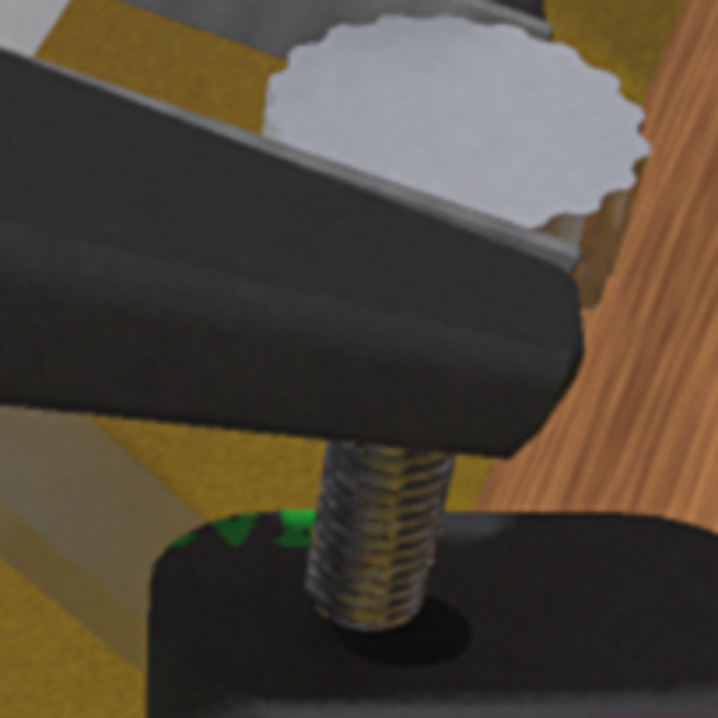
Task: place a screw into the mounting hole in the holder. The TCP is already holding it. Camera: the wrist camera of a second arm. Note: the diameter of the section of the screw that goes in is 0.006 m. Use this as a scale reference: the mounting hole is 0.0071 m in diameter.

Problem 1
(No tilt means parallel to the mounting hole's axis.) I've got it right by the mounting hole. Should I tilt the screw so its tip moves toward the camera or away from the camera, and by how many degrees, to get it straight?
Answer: Tip toward the camera, 15°
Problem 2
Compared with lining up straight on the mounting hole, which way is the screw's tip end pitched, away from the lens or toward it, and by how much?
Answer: Away from the lens, 15°
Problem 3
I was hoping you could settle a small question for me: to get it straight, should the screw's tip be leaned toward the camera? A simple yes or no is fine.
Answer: Yes
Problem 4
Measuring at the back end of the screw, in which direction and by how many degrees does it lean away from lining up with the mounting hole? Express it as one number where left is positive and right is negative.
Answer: -4°
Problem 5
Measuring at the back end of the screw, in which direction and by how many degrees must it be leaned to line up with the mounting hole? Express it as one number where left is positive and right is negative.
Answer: +4°
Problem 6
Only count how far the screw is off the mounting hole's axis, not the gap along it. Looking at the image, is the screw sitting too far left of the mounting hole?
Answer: Yes
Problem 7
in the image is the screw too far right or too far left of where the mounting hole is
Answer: too far left
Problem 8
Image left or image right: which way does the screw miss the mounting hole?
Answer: Image left
